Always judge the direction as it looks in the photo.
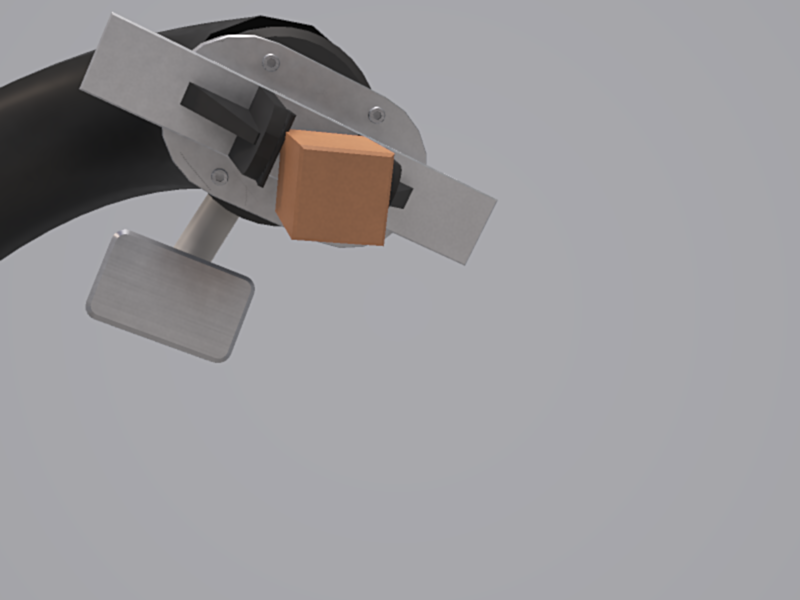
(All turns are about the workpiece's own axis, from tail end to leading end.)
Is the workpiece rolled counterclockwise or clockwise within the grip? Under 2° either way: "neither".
counterclockwise

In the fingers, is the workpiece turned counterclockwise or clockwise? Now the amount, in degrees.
counterclockwise, 20°
